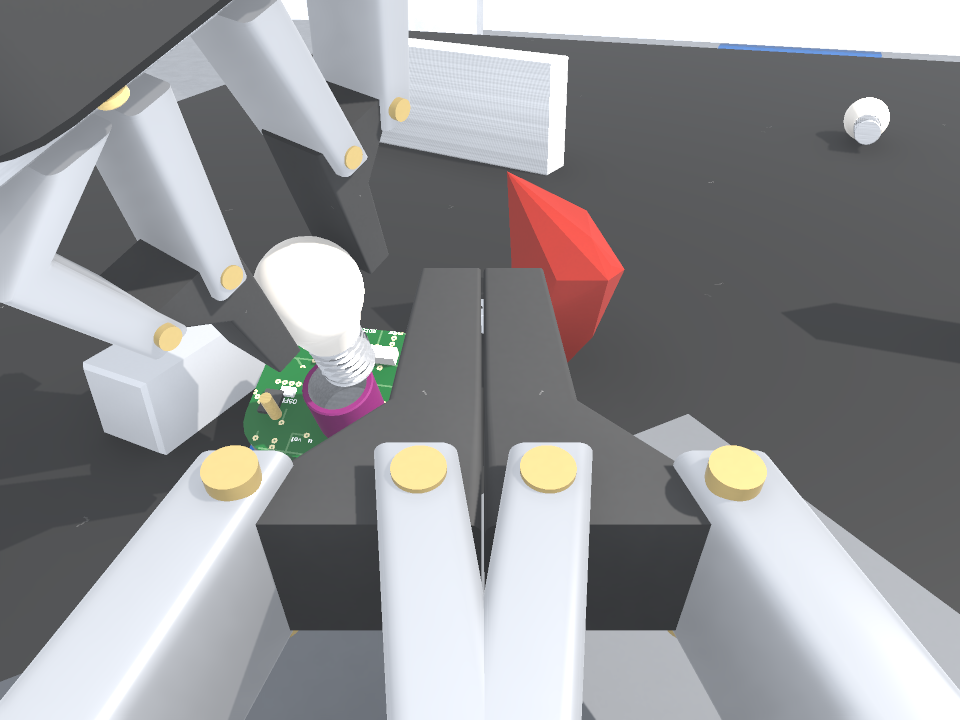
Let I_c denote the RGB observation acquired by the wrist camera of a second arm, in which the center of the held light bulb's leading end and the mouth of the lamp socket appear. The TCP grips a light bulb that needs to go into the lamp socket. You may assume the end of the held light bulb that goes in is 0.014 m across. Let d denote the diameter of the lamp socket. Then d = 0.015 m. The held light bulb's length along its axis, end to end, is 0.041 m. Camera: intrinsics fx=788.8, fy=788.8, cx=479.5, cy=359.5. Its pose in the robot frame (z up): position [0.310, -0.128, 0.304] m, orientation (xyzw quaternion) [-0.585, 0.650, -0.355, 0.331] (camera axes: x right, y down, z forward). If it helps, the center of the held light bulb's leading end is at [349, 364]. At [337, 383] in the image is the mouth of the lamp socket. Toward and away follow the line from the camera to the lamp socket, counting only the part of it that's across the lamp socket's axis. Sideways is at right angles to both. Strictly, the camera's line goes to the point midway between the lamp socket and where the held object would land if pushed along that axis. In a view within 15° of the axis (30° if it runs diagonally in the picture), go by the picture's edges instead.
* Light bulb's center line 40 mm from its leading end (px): [290, 259]
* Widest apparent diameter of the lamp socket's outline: 61 px
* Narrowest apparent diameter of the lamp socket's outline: 48 px
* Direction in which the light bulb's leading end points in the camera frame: [0.17, 0.55, 0.81]
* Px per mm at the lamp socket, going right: 4.1
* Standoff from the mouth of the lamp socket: 2.6 mm
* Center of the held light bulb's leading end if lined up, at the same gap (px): [334, 377]
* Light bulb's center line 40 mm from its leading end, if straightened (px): [302, 259]
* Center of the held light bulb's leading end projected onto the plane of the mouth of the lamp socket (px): [352, 370]

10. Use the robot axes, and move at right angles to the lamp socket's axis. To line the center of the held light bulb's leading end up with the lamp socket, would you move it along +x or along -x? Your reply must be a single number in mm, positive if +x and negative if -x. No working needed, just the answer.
-2.8

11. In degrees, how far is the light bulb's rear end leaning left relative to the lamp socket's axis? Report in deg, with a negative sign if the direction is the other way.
+3

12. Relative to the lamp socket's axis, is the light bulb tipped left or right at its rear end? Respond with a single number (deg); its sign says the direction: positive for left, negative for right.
+3

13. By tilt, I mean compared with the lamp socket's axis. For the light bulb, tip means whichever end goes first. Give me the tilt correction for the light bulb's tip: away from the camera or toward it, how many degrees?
Away from the camera, 2°

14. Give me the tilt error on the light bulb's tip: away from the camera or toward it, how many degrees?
Toward the camera, 2°

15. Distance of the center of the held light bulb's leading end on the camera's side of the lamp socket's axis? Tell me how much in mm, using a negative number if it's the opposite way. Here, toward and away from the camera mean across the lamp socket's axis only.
-1.8

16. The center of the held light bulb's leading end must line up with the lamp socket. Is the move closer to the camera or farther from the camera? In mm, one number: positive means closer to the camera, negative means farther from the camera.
+1.8

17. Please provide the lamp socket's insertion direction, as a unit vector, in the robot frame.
[0.40, -0.13, -0.91]

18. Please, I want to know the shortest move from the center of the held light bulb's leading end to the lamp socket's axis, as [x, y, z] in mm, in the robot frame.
[-2.8, 3.7, -1.8]

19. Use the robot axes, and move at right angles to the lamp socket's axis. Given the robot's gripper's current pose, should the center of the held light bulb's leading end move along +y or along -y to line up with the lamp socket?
+y
